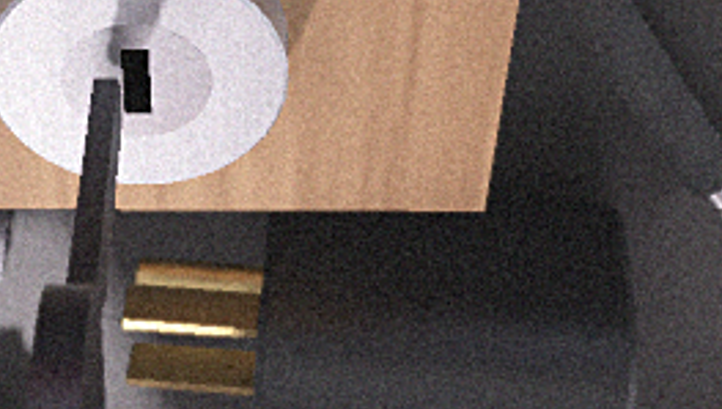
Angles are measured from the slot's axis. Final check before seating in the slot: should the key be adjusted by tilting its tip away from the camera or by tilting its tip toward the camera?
It should be adjusted by tilting its tip 12° toward the camera.
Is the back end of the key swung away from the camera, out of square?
No
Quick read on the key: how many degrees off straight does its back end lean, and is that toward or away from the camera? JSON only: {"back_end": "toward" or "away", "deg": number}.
{"back_end": "toward", "deg": 12}
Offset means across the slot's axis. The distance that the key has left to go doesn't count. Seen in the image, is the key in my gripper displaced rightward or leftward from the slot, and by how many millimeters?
Leftward, 2 mm
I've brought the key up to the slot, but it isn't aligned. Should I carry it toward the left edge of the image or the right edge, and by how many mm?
The right edge, 2 mm
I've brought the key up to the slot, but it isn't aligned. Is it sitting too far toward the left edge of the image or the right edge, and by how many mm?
The left edge, 2 mm
